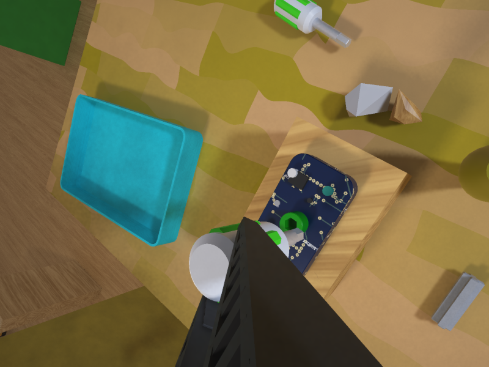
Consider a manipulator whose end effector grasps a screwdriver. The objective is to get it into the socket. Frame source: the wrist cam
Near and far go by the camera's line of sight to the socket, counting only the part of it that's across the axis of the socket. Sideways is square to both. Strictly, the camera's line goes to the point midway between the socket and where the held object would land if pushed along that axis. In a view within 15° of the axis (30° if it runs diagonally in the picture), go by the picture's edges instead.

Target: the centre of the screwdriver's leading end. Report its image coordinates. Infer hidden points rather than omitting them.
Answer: (297, 234)
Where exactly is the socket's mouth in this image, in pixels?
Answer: (290, 224)
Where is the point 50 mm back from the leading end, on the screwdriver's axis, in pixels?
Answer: (251, 252)
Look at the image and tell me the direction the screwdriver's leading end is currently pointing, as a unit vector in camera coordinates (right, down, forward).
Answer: [0.51, 0.00, 0.86]
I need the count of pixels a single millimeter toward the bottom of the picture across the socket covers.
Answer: 1.8
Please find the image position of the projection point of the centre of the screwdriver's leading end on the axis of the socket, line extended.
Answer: (283, 226)
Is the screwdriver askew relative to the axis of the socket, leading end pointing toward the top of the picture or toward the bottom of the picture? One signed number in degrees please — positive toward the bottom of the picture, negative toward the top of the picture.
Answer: 0
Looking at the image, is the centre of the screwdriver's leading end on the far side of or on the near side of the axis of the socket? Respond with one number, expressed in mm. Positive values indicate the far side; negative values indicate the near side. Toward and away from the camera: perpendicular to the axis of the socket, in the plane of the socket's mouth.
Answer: -6
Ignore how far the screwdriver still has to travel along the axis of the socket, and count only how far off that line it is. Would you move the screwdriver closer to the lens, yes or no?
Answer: No
